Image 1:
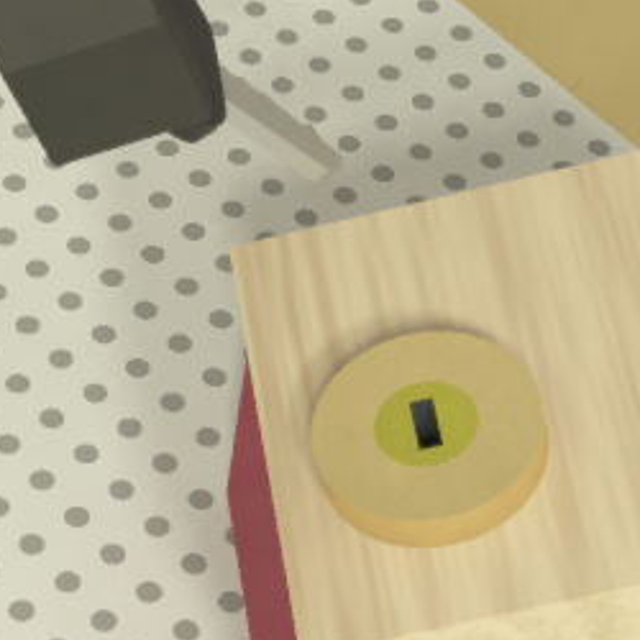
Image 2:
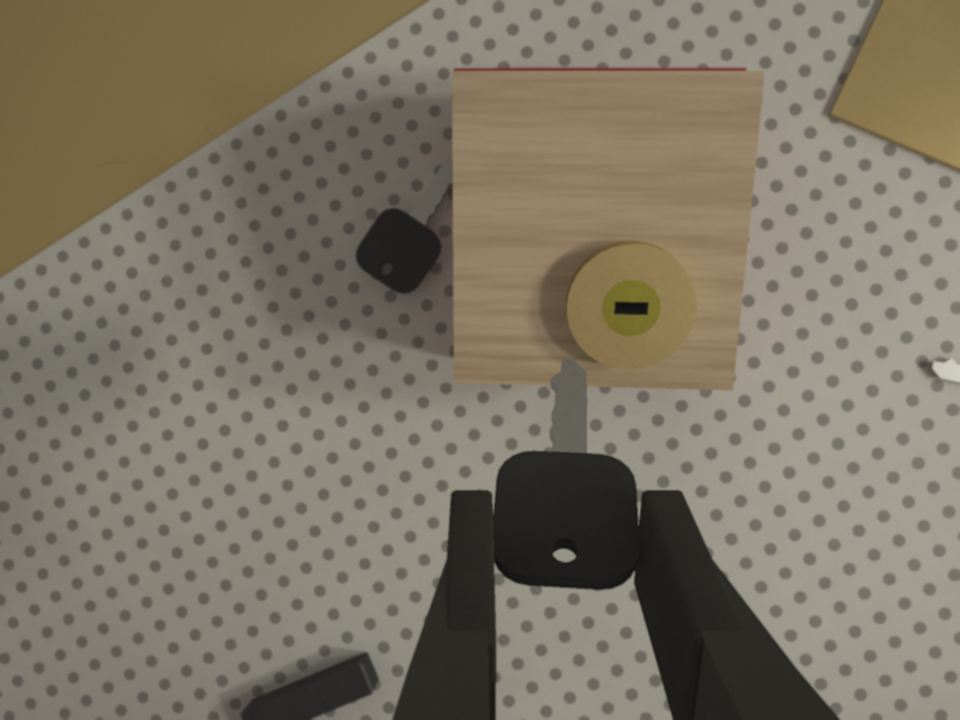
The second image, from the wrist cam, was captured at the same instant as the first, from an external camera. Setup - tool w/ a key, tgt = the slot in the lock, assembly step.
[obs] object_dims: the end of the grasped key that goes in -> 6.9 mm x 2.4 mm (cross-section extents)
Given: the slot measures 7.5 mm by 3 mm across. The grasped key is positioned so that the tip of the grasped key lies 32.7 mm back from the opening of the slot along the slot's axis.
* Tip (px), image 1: (334, 166)
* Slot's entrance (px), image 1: (426, 423)
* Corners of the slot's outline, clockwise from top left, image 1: (408, 402), (432, 397), (443, 445), (419, 450)
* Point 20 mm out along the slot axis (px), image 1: (402, 324)
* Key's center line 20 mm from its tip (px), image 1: (217, 86)
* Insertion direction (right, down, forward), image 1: [0.23, 0.58, 0.78]
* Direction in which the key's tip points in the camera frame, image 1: [0.71, 0.39, 0.59]
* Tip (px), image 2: (567, 363)
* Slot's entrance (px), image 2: (631, 308)
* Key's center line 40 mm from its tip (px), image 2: (564, 558)
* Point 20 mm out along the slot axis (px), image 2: (642, 330)
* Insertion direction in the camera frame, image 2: [0.08, -0.28, 0.96]
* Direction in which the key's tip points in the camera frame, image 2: [0.09, -0.74, 0.66]
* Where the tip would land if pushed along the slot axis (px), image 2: (563, 322)
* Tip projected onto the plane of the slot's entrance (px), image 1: (377, 336)
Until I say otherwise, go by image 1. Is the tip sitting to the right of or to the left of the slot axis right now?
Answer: Left
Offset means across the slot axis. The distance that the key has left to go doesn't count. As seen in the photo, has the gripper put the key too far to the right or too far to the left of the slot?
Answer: It has put it too far to the left.
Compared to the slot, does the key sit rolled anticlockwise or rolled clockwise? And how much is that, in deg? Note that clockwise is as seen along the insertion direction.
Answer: 0°
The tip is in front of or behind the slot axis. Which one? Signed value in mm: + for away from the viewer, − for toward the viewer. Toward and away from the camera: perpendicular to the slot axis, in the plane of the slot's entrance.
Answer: +15.1
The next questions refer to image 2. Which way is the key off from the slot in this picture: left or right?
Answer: left
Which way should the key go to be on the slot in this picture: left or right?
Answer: right
